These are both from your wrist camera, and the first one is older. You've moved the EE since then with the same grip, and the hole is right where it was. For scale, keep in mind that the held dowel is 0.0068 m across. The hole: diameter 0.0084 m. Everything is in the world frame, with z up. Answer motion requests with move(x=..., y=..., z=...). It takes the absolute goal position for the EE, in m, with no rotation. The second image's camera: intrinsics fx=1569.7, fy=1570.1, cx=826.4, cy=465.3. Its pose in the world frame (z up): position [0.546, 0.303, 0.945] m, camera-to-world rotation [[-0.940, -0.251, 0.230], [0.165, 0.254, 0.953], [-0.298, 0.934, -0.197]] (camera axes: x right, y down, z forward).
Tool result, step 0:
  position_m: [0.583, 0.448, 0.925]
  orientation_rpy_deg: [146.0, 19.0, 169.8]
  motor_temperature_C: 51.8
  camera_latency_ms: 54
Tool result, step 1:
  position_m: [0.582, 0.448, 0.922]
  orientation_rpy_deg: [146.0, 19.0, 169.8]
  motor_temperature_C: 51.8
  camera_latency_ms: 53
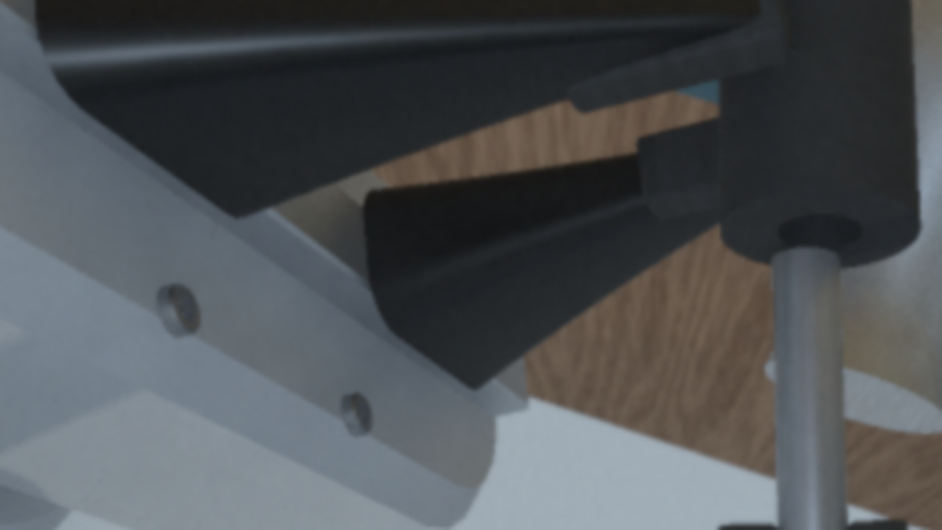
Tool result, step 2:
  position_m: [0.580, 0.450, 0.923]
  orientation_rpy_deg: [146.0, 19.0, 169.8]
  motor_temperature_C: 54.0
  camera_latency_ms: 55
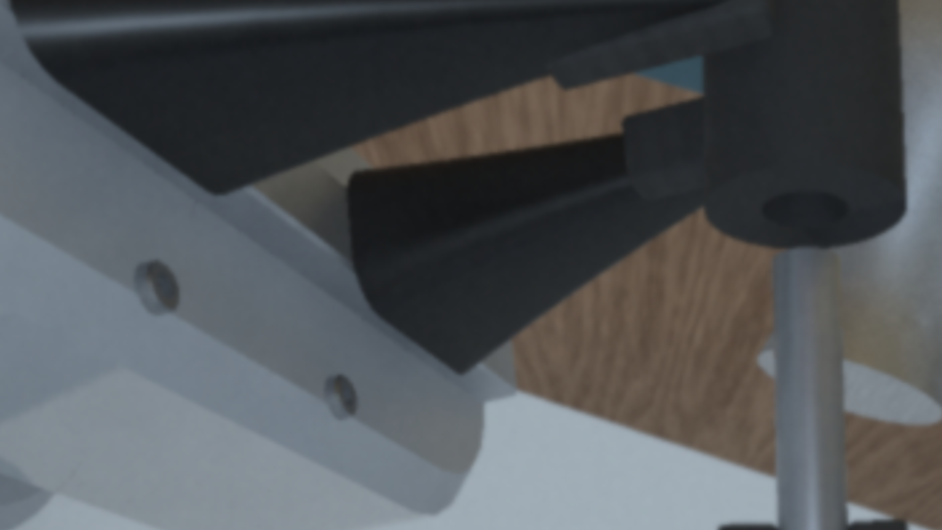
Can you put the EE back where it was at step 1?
move(x=0.582, y=0.448, z=0.922)
